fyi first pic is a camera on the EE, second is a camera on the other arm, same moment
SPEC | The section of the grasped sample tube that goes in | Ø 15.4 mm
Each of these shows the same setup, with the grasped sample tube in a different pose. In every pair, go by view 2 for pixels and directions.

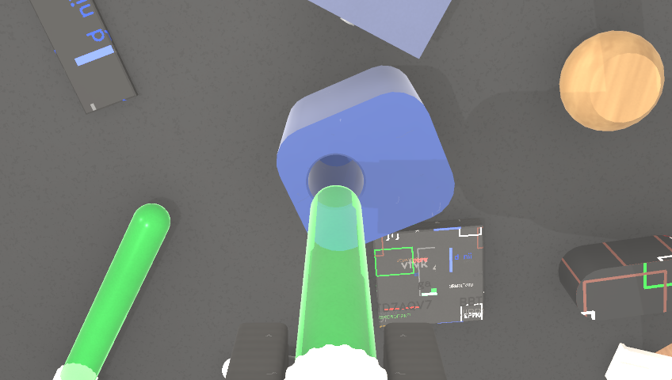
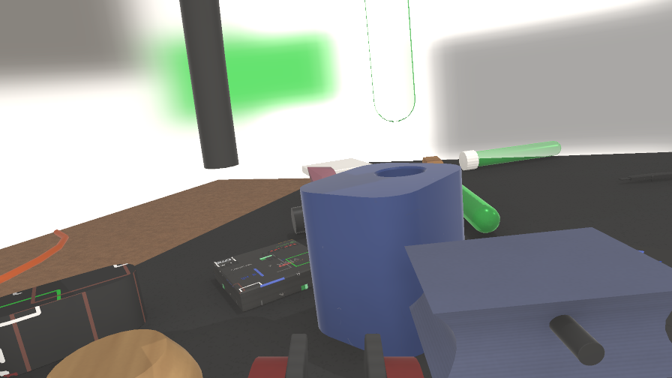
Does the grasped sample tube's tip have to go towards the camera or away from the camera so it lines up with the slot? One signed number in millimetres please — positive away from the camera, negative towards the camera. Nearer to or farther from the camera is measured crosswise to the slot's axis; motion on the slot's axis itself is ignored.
0
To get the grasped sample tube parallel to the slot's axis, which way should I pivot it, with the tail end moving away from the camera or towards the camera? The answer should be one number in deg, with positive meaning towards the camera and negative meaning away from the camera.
0
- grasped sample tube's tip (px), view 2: (396, 121)
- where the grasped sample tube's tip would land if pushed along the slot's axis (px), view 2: (400, 171)
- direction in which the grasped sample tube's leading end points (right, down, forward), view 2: [0.11, 0.97, 0.22]

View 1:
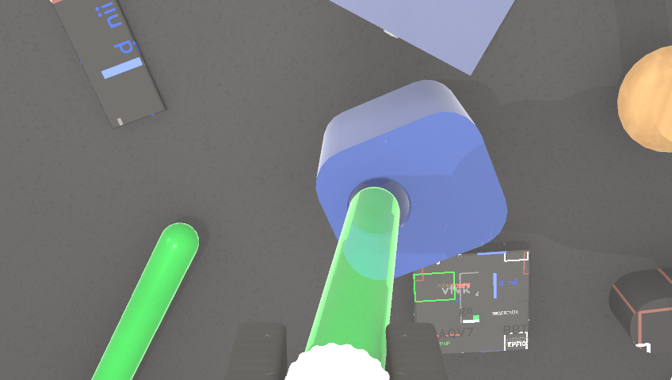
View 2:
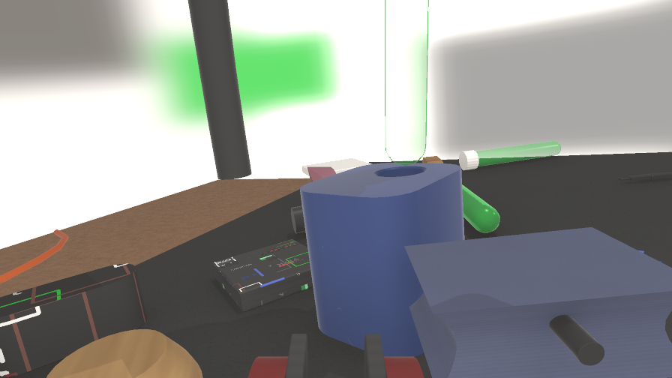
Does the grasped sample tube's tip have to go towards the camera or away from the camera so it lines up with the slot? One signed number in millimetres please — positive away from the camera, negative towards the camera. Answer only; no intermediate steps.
1
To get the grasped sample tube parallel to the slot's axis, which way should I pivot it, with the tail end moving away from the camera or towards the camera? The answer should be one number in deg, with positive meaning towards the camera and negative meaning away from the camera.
3
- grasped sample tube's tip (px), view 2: (405, 165)
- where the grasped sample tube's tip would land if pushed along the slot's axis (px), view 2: (405, 171)
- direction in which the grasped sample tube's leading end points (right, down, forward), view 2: [0.02, 0.98, 0.18]

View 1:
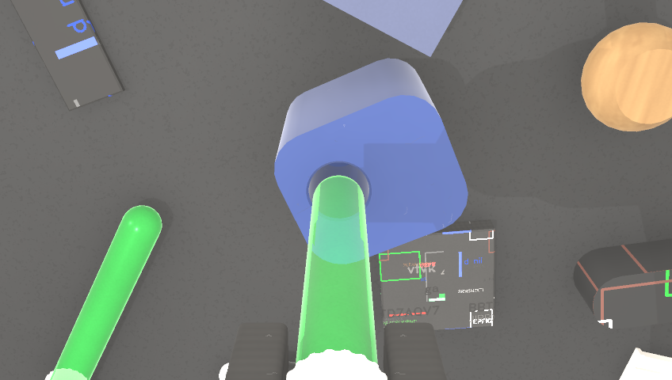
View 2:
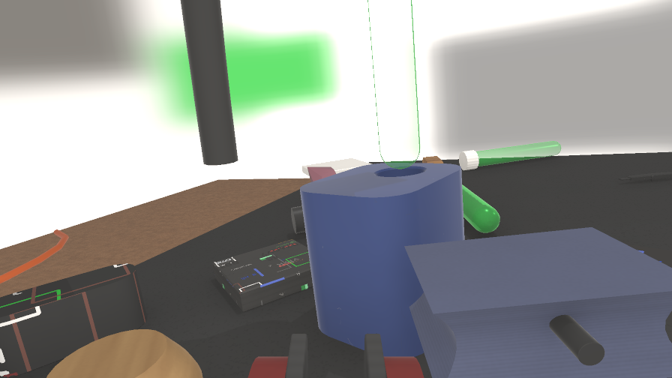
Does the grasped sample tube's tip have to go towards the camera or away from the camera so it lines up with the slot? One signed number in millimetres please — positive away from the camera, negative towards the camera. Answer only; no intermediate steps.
0
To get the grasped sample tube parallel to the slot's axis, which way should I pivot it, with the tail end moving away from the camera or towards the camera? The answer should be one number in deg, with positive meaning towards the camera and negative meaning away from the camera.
0
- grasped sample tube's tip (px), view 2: (401, 168)
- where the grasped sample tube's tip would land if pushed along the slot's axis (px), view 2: (401, 171)
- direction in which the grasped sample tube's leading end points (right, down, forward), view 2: [0.10, 0.97, 0.22]

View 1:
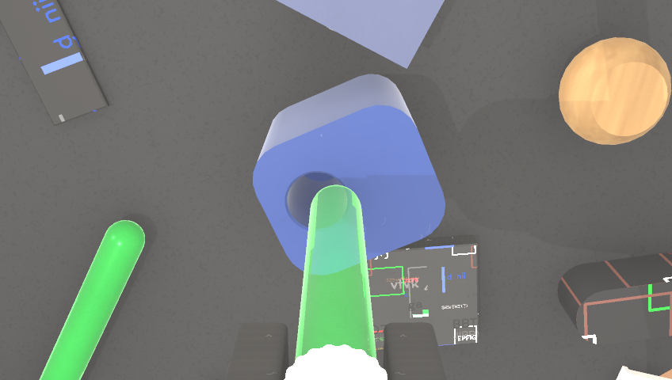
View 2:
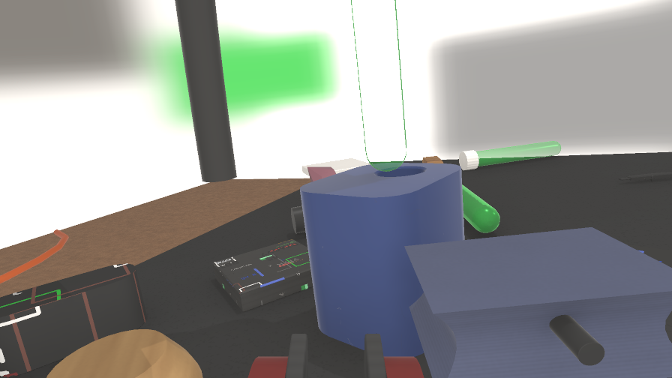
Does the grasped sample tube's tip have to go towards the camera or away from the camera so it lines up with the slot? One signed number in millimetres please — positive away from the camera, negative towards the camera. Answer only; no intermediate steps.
4
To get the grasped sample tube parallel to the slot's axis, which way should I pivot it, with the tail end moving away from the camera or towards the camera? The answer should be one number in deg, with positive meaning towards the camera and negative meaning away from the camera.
0
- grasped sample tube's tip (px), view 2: (387, 170)
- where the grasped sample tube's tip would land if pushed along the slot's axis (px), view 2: (388, 174)
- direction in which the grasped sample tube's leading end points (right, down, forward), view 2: [0.11, 0.97, 0.22]

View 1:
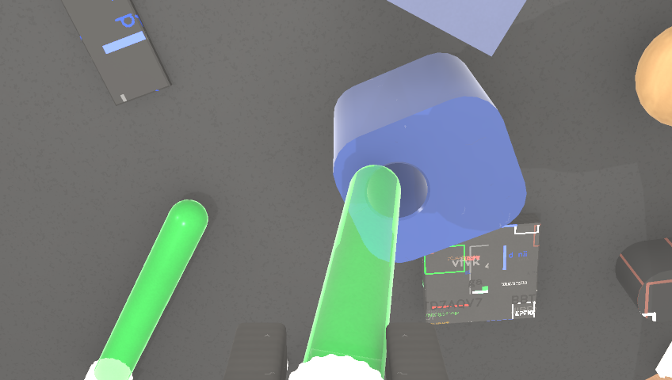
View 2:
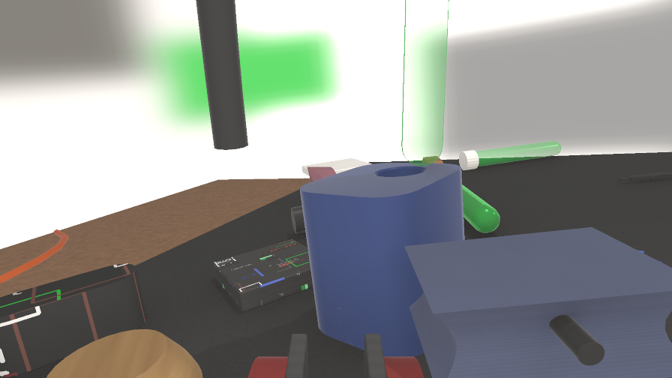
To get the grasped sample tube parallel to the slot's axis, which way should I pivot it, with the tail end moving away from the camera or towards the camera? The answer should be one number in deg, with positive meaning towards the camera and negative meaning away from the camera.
4
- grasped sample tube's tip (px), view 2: (421, 165)
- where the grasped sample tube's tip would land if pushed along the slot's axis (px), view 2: (421, 169)
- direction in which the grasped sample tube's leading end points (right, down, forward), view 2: [0.00, 0.99, 0.16]
